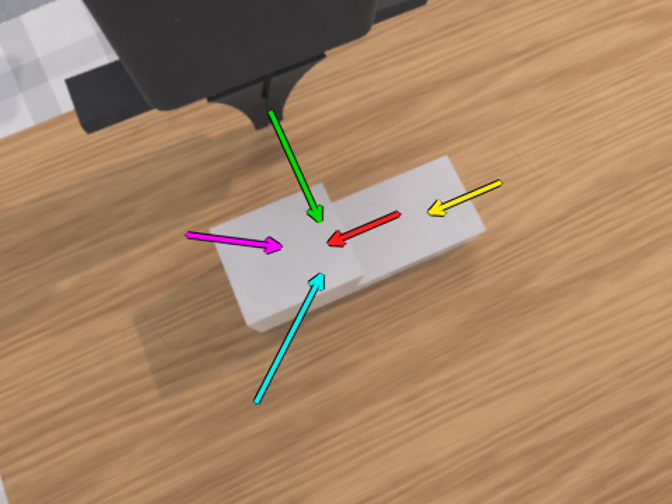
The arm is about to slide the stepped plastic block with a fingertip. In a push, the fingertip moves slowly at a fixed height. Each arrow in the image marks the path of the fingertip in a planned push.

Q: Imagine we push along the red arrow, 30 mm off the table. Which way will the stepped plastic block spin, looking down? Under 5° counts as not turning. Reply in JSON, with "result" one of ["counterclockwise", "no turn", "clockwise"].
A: {"result": "no turn"}
